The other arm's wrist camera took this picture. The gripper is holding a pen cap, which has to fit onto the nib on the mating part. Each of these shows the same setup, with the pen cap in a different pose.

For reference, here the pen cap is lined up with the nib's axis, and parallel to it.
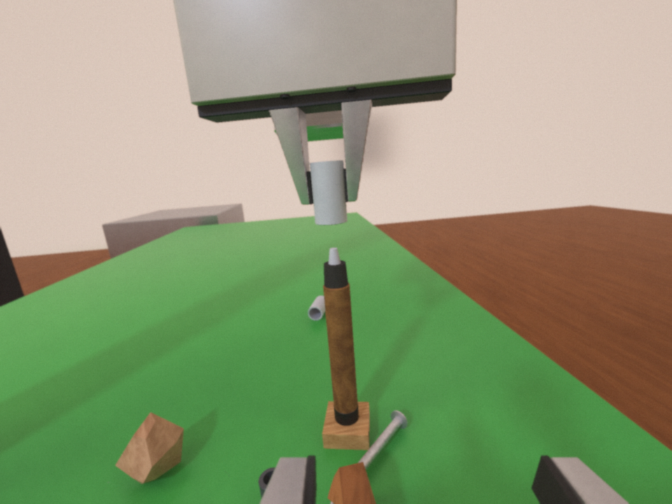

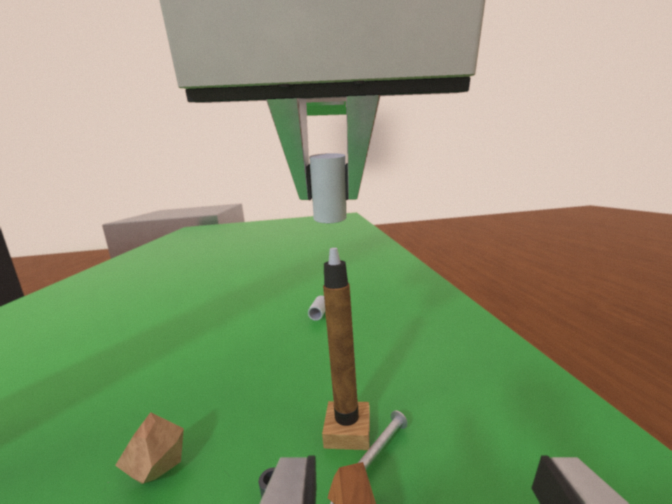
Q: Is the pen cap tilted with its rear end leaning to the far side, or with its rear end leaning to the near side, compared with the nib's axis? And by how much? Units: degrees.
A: 11° to the near side
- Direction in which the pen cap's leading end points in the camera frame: [0.03, 0.91, 0.42]

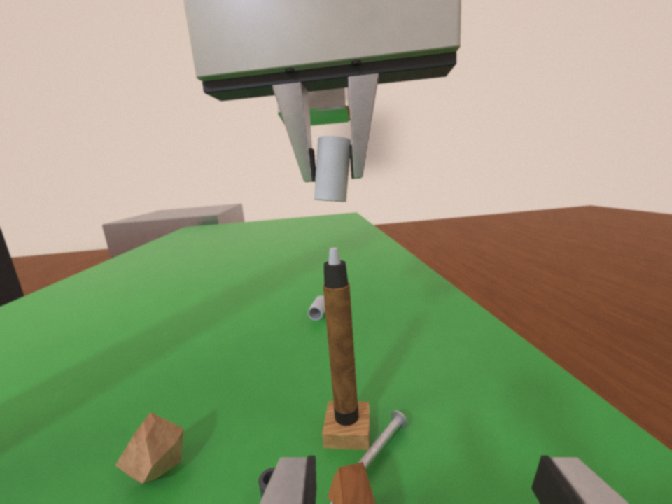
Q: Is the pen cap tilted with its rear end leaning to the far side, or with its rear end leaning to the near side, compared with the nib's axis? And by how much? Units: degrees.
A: 6° to the far side
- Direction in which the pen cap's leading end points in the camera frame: [-0.08, 0.99, 0.14]

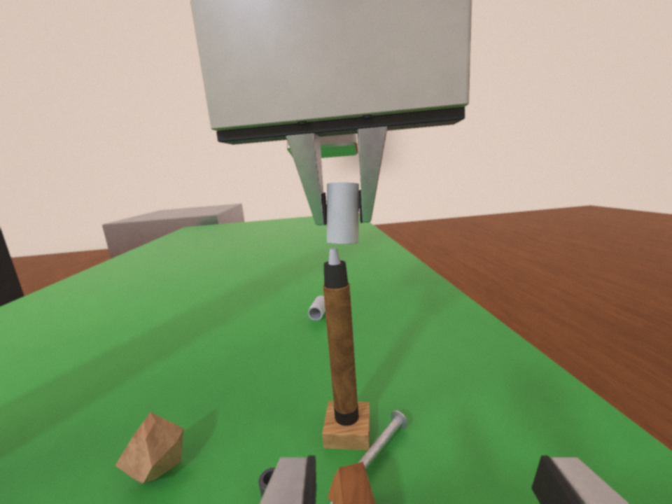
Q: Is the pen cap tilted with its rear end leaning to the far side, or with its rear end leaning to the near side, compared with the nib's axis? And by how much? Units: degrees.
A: 7° to the far side
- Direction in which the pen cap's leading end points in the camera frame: [0.00, 0.99, 0.12]
